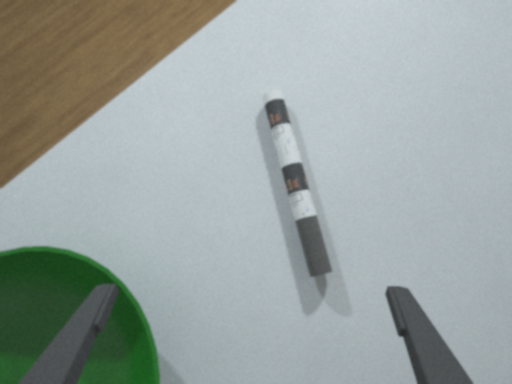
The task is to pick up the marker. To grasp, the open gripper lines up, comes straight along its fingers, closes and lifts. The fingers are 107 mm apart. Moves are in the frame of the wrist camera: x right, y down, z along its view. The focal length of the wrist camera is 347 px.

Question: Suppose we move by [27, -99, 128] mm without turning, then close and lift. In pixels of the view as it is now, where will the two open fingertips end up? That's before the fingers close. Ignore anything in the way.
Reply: [218, 114] and [358, 112]

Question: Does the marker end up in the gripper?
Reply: Yes.
